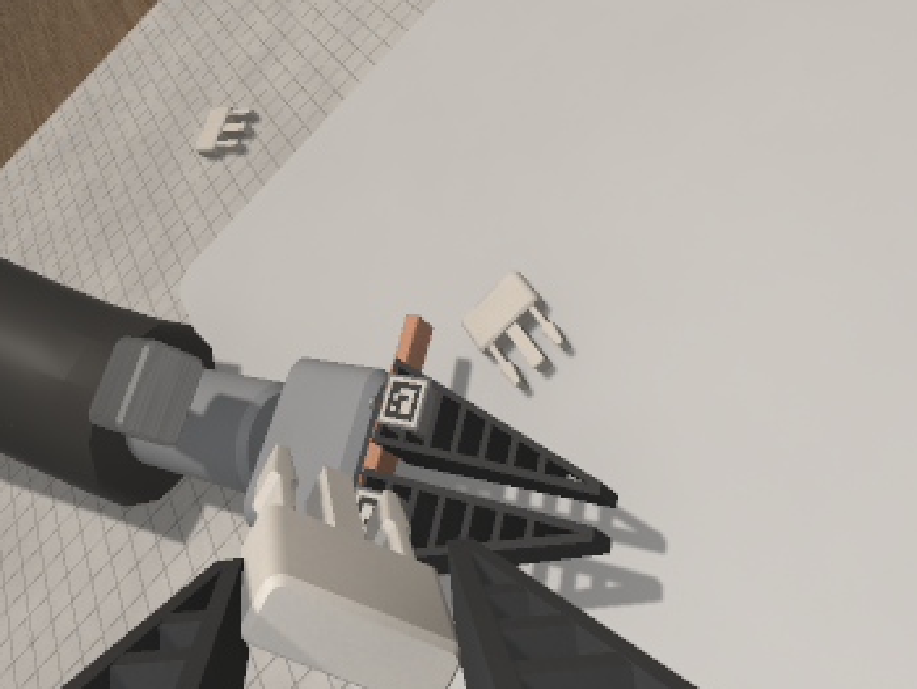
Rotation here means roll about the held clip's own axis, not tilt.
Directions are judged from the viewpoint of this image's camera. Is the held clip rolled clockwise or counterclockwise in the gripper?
Clockwise
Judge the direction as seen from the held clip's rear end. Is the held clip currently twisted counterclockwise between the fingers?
No
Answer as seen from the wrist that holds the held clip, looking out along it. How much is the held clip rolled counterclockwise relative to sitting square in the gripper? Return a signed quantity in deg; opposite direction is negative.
-32
